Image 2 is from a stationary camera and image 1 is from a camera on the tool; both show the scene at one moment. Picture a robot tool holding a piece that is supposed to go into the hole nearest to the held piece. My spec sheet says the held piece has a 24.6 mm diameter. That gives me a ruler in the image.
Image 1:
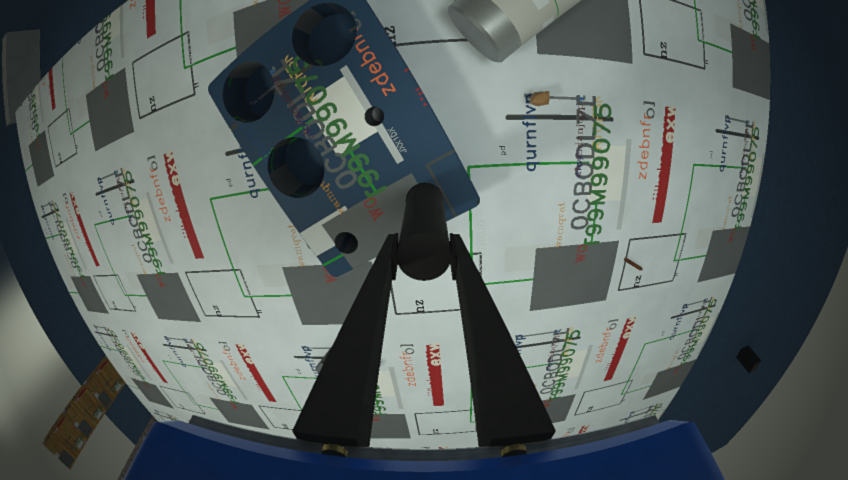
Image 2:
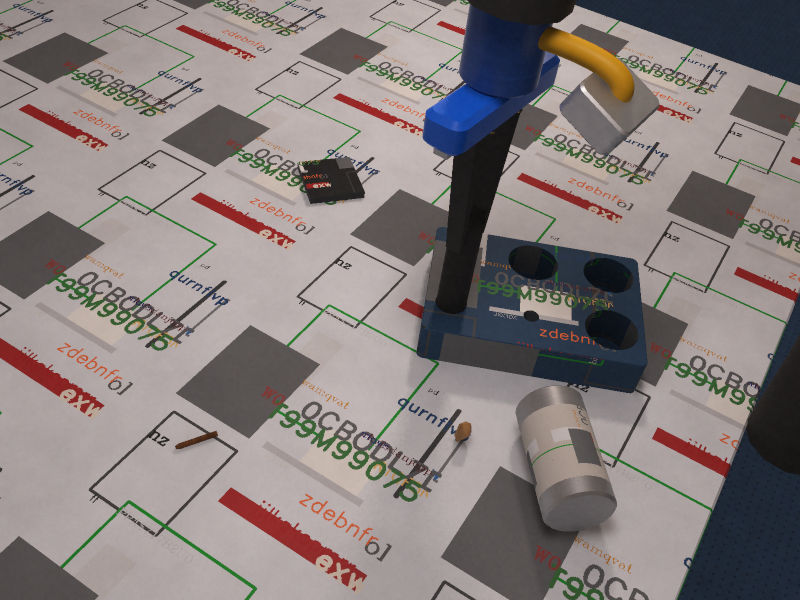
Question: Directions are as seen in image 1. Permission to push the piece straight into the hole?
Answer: Yes. It's lined up and straight, so push it straight in.
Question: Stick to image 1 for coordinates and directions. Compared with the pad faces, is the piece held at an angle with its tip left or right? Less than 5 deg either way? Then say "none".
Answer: none
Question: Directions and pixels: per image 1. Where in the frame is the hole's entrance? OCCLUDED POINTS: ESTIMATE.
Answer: [424, 200]
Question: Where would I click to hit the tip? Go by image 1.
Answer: [424, 200]
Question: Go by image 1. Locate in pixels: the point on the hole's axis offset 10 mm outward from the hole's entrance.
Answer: [424, 205]
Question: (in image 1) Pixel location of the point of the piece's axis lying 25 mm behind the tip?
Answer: [424, 214]
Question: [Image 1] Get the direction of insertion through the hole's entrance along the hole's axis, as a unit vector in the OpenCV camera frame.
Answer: [0.00, -0.43, 0.90]
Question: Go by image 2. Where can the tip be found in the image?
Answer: [451, 302]
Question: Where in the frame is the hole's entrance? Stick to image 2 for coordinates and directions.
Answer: [451, 302]
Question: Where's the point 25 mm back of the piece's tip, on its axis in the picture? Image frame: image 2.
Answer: [455, 280]
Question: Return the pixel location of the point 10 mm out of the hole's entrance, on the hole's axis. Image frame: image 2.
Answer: [453, 293]
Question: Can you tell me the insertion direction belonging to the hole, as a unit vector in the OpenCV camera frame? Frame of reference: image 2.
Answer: [-0.10, 0.70, 0.71]
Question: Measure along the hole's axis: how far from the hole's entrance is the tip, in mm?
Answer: 0.2 mm
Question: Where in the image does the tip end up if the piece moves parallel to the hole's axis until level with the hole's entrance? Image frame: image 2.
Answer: [451, 302]
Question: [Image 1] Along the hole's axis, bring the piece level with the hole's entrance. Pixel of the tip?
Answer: [424, 200]
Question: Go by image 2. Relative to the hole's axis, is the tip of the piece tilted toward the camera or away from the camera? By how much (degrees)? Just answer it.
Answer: 0.4 deg toward
